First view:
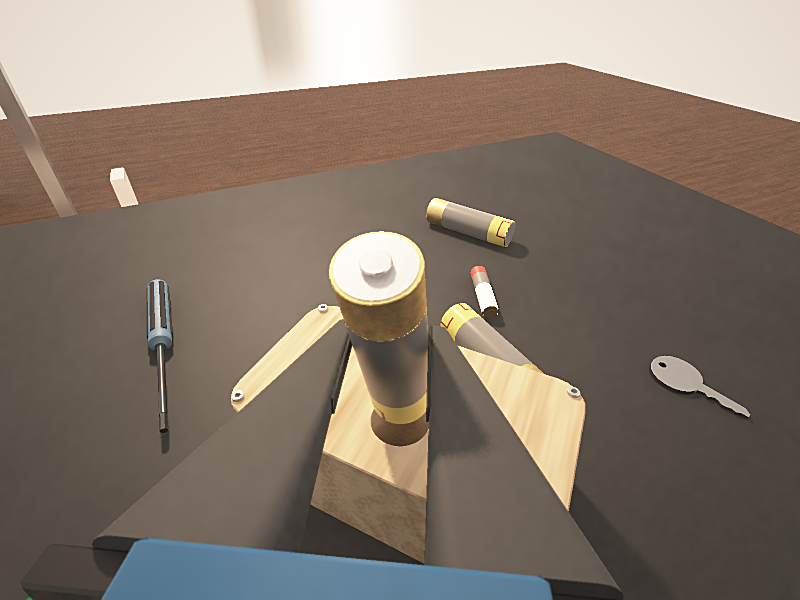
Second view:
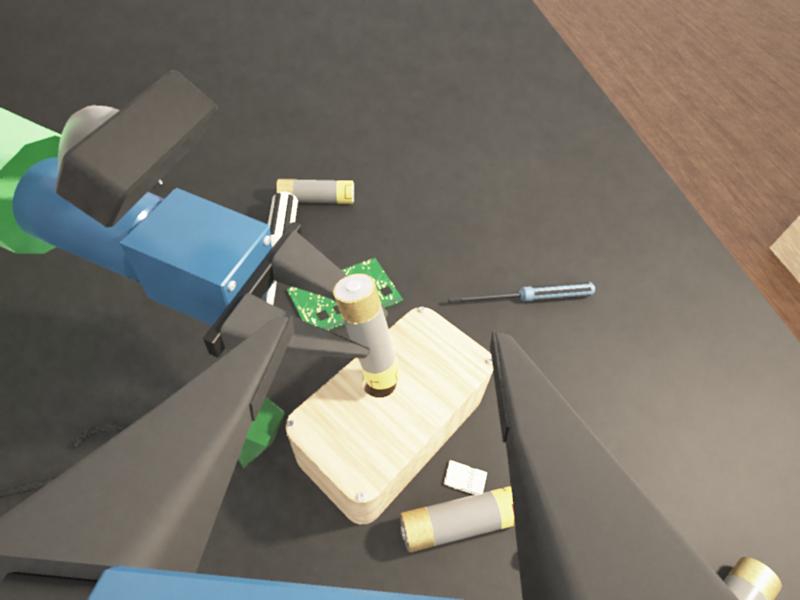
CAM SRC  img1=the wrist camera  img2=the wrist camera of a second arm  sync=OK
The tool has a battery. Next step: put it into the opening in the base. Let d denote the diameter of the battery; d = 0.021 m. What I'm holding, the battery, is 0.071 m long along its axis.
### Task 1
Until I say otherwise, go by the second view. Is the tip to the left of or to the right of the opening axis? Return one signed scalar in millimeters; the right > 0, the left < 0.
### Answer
+2

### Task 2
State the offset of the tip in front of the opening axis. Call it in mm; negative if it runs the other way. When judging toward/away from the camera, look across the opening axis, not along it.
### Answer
+1

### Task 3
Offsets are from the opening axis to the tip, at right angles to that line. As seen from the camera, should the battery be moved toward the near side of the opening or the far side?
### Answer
far

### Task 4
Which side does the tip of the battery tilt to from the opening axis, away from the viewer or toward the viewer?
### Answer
Toward

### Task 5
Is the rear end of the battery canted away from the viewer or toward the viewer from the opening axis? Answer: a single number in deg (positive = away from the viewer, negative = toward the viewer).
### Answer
+10

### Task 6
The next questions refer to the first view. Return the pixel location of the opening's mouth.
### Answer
(400, 419)

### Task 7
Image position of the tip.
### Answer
(401, 395)

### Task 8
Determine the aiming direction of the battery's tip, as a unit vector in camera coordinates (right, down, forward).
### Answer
[0.08, 0.58, 0.81]

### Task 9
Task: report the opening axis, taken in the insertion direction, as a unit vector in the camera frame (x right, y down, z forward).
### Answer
[-0.01, 0.78, 0.63]

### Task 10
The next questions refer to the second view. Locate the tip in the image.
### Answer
(383, 374)

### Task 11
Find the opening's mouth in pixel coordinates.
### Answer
(379, 382)

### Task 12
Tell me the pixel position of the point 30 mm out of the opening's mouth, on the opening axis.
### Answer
(380, 356)

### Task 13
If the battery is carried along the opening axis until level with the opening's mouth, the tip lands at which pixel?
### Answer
(382, 383)

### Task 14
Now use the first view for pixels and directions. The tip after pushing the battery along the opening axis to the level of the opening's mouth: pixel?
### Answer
(401, 414)
